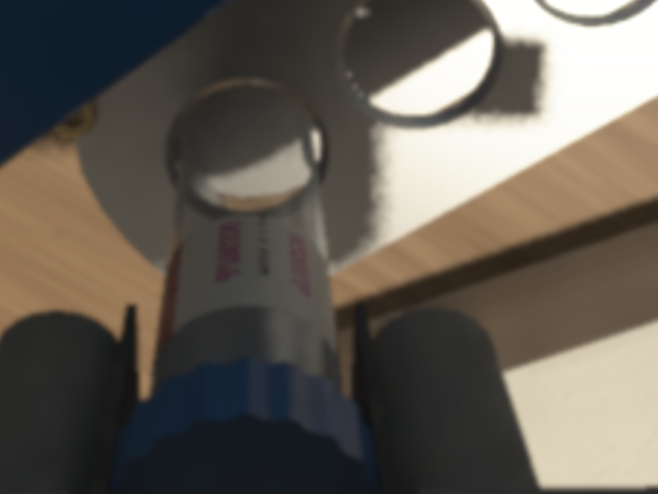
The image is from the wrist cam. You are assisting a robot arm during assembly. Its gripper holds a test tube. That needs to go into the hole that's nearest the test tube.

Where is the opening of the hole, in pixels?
(247, 154)
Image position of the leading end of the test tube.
(248, 150)
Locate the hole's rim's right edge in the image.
(320, 154)
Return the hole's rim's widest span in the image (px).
146
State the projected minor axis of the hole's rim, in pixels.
130
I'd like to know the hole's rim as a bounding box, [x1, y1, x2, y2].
[173, 87, 319, 218]
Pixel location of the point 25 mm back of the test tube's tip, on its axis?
(247, 255)
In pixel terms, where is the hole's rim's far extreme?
(246, 218)
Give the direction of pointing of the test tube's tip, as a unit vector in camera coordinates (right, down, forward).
[-0.04, -0.33, 0.94]
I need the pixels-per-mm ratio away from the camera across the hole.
6.8
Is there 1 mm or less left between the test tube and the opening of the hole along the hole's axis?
yes
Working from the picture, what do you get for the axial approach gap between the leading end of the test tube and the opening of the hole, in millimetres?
0.2
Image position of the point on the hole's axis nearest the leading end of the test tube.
(247, 155)
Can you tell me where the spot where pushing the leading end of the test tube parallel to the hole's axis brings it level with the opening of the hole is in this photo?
(248, 149)
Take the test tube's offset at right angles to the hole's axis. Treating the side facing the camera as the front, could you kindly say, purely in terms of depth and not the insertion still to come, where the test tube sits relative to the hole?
In front of it
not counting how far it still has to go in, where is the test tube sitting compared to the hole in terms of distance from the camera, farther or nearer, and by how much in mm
nearer, 0.7 mm
